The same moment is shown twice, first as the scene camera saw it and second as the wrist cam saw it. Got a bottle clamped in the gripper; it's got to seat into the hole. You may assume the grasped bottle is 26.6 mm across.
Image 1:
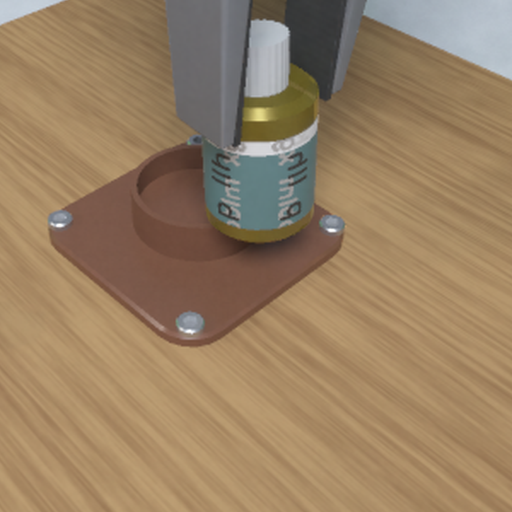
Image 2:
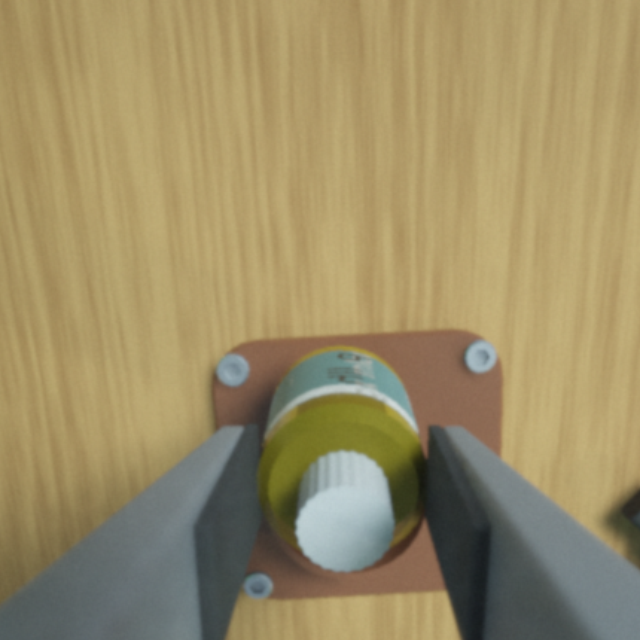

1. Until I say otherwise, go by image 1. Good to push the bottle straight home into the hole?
Not yet. Tilt the bottle's back end 4 deg right and 3 deg towards the camera, pivoting on its leading end. Shift the bottle 16.1 mm left and 14.0 mm away from the camera. Then guide it straight in.
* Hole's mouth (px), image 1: (197, 183)
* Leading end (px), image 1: (259, 214)
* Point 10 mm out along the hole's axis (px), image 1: (198, 153)
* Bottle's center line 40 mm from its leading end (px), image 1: (258, 71)
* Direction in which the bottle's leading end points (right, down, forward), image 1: [0.08, 0.80, 0.60]
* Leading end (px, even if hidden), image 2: (340, 410)
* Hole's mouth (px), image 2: (350, 505)
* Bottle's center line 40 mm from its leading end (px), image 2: (344, 500)
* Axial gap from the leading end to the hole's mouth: 2.3 mm
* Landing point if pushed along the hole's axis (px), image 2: (340, 407)
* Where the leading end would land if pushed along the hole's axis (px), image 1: (259, 220)
